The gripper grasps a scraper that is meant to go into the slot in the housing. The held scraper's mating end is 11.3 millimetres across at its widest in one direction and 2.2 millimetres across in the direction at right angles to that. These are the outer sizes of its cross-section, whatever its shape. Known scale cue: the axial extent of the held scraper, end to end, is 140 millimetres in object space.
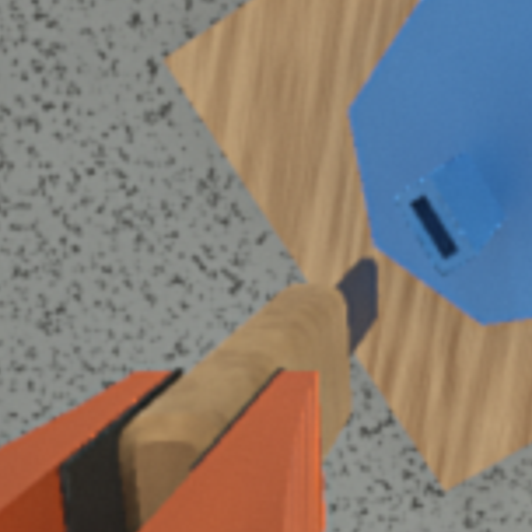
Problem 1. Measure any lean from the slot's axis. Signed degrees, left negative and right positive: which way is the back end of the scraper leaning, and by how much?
+3.6°

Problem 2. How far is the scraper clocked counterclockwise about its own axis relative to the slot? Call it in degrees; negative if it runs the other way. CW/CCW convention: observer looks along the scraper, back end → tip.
-30.5

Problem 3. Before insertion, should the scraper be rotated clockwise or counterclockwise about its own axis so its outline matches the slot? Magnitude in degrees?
Counterclockwise, 30.5°

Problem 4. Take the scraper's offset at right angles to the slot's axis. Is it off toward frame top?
No

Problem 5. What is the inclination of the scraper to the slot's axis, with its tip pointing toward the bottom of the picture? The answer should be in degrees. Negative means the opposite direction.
+0.8

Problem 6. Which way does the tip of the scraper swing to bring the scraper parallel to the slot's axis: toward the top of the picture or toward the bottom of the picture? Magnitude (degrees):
Up, 0.8°
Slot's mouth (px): (434,227)
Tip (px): (375,281)
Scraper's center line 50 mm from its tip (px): (332,334)
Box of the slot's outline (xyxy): [408, 193, 460, 261]
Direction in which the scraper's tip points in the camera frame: [0.00, -0.29, 0.96]
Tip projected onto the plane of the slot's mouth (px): (382,274)
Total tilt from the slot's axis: 3.7°
